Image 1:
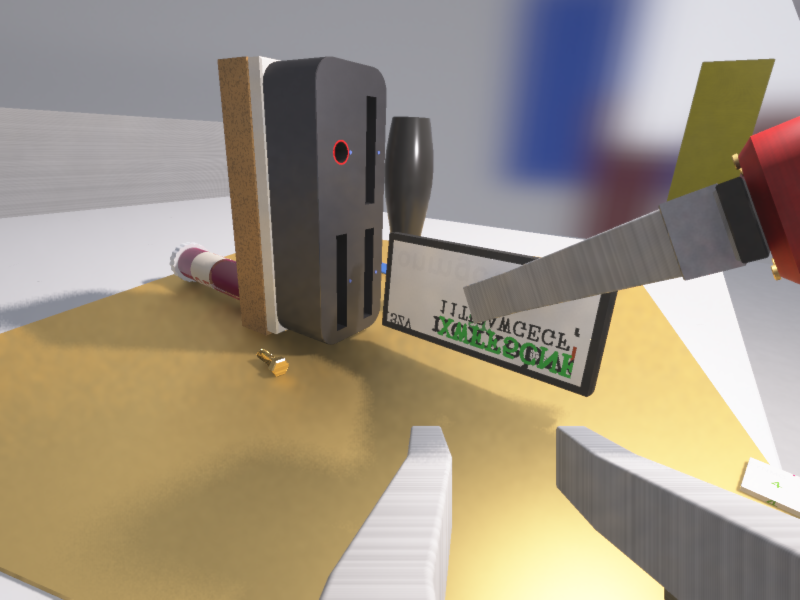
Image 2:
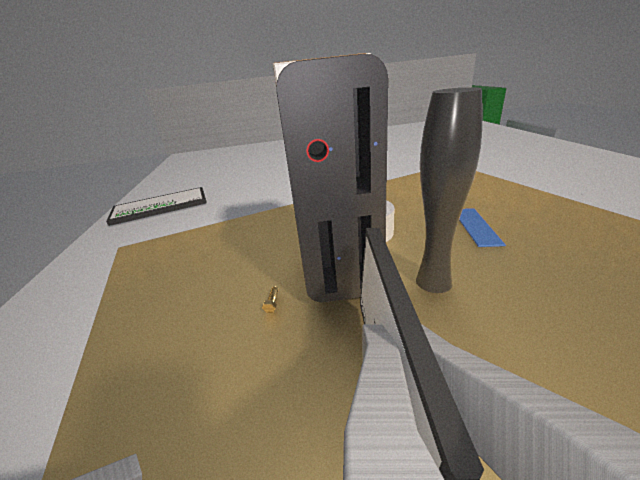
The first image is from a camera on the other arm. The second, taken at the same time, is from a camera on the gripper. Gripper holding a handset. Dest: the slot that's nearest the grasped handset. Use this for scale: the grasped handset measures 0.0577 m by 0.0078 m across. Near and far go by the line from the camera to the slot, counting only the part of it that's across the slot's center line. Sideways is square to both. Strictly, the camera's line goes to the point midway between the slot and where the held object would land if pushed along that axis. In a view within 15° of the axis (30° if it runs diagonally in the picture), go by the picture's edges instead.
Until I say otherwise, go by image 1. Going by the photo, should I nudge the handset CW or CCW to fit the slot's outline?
Nudge it 6° CCW.
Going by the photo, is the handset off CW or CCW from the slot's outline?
It's off 6° CW.
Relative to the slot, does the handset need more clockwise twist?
No.
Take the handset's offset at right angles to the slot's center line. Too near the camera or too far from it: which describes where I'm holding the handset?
Too near the camera.
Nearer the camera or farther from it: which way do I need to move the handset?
Farther from it.
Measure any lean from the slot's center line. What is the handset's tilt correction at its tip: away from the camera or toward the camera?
The tip needs 5° toward the camera.
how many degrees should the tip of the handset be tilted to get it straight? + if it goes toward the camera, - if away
+5°
